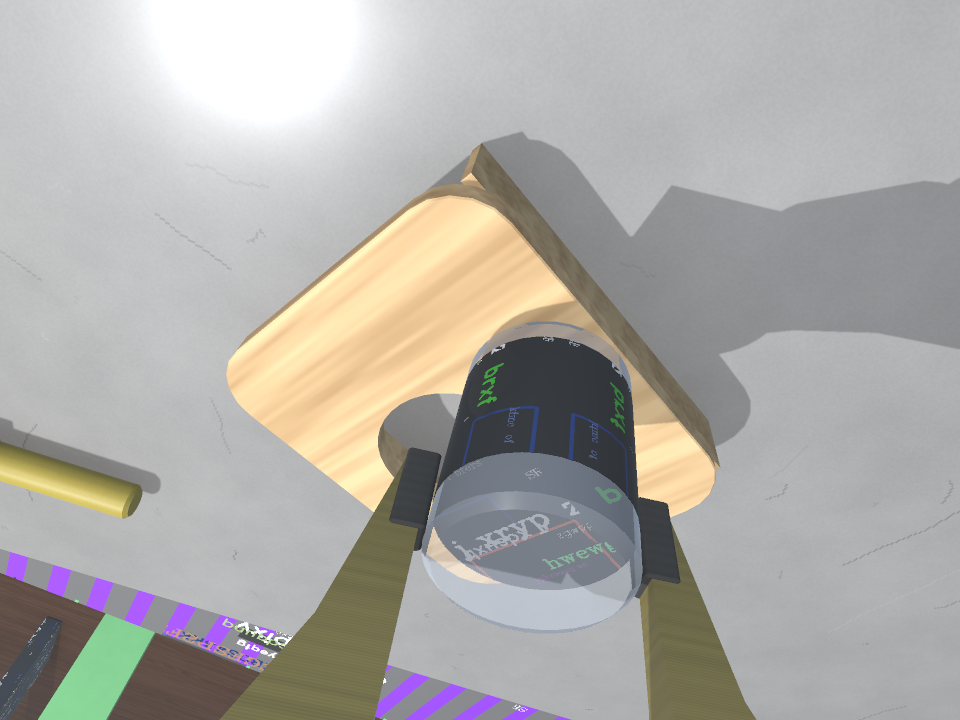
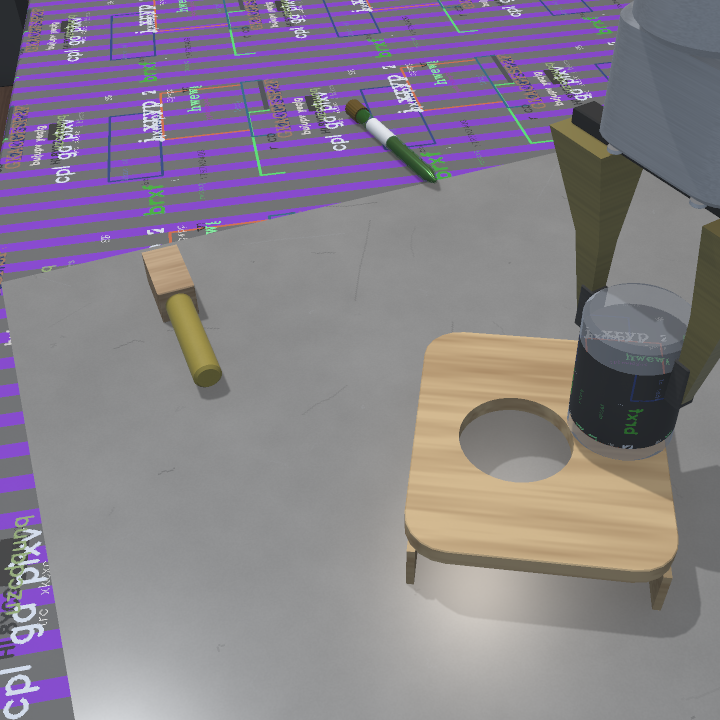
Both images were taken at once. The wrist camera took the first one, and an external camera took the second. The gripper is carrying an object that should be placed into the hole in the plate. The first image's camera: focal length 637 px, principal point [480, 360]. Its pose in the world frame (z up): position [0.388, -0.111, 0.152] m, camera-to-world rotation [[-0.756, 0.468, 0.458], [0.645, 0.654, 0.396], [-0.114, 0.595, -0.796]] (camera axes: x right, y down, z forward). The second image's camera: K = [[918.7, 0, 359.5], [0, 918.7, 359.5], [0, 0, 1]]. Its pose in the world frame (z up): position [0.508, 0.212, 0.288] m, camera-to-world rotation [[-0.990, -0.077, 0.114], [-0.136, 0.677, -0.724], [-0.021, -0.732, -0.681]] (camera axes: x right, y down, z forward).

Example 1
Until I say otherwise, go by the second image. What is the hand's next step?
Shift the object 36.4 mm left and 13.1 mm towards the camera. Then push it straight in.

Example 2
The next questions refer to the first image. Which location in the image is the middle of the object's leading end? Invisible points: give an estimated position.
[548, 384]

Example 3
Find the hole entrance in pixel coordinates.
[454, 453]

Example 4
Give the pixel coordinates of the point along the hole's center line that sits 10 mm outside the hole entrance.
[448, 479]

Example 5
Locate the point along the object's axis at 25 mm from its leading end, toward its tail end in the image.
[540, 458]

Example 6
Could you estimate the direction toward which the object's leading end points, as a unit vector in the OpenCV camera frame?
[0.15, -0.59, 0.79]

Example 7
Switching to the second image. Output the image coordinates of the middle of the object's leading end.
[618, 426]

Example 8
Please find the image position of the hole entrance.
[515, 438]

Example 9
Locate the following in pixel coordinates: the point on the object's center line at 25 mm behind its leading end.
[628, 377]

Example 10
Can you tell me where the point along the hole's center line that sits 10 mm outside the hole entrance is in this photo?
[518, 420]

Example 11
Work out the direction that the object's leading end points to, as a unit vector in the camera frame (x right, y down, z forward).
[0.04, 0.75, 0.66]

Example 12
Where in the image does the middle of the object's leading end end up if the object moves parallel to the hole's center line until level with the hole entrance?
[617, 433]

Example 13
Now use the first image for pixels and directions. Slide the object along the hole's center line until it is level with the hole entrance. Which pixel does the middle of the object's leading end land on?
[549, 374]
